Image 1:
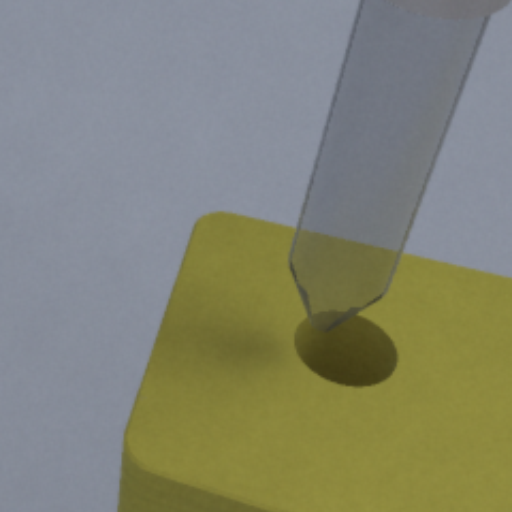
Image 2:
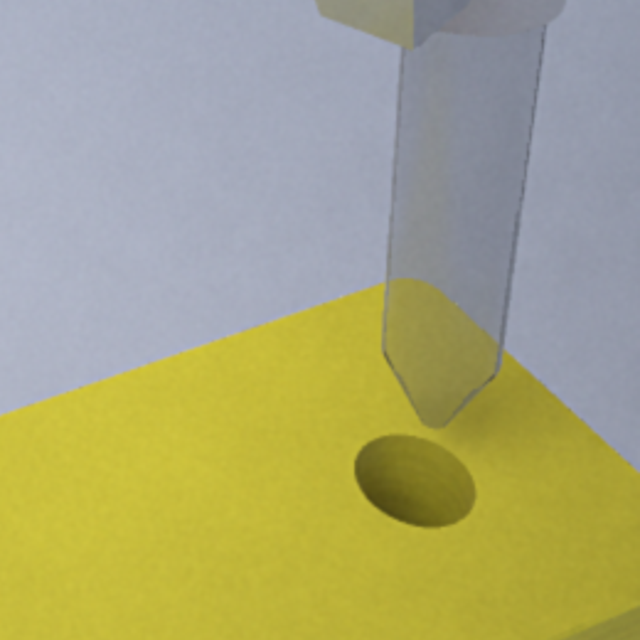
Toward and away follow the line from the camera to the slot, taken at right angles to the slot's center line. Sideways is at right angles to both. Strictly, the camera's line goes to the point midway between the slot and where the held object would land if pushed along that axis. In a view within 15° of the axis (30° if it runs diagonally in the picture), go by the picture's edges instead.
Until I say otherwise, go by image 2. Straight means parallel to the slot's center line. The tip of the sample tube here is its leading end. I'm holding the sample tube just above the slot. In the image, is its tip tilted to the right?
Yes
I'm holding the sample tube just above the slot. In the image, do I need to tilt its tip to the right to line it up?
No
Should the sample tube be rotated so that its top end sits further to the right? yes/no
yes
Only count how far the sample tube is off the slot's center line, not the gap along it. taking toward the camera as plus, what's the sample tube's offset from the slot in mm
-3 mm
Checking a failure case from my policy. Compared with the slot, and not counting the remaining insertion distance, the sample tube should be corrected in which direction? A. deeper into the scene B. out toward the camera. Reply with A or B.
B
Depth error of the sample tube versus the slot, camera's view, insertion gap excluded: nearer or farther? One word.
farther
